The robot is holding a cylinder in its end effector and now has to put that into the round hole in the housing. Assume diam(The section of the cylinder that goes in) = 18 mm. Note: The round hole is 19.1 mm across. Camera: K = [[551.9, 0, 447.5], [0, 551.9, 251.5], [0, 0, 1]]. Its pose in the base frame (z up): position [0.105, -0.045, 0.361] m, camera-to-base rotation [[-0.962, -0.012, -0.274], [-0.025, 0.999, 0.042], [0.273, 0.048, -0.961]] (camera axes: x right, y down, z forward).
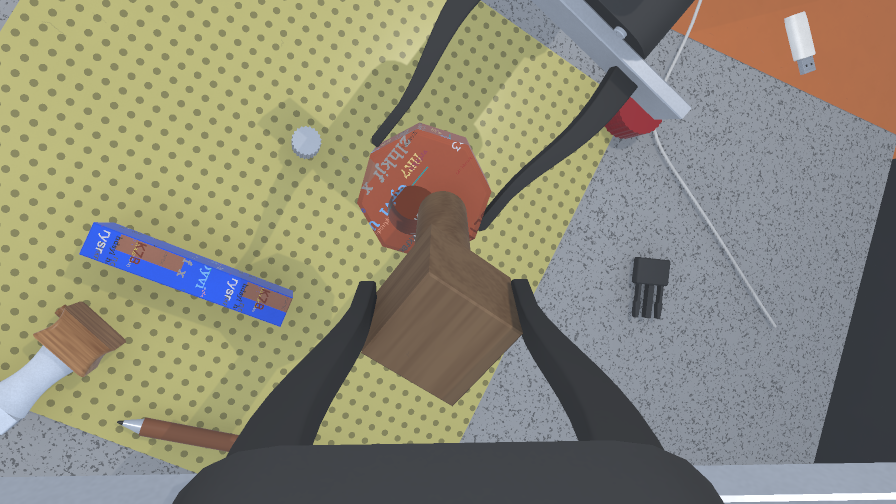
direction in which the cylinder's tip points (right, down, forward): [-0.01, -0.43, 0.90]
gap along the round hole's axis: 1.1 mm

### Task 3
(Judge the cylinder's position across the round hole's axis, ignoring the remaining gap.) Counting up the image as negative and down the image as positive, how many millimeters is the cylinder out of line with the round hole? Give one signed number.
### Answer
+0.6 mm

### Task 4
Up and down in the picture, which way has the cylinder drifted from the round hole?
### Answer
Down
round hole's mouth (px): (413, 210)
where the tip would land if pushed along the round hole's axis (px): (442, 212)
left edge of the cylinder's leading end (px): (421, 213)
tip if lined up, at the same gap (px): (413, 211)

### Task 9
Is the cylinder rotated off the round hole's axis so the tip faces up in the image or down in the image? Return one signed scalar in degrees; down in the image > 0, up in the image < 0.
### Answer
-7

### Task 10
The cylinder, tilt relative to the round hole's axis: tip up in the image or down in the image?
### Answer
up

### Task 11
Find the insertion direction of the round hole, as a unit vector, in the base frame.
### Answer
[-0.24, -0.28, -0.93]
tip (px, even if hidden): (442, 212)
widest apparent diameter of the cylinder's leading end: 42 px
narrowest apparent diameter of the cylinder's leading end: 39 px

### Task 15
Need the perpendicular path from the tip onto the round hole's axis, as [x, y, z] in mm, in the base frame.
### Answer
[10.6, -0.3, -2.7]
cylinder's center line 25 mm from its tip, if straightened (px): (442, 232)

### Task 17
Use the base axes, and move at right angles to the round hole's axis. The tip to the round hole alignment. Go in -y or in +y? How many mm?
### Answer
0.3 mm -y
